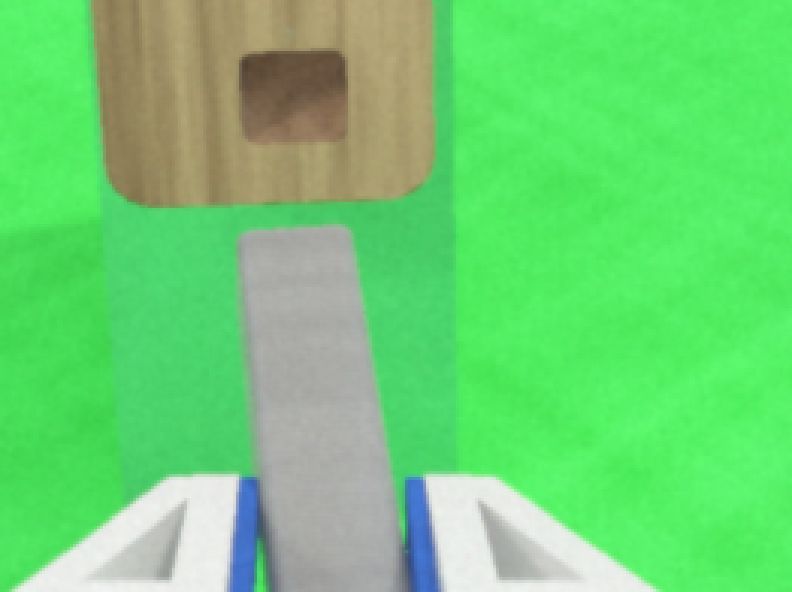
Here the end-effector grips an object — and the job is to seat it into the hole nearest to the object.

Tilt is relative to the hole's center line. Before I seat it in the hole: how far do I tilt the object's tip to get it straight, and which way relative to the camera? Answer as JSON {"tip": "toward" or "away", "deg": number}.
{"tip": "away", "deg": 5}
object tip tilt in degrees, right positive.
-5
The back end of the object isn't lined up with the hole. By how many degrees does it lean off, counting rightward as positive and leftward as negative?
+5°
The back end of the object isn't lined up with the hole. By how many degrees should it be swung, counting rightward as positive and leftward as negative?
-5°
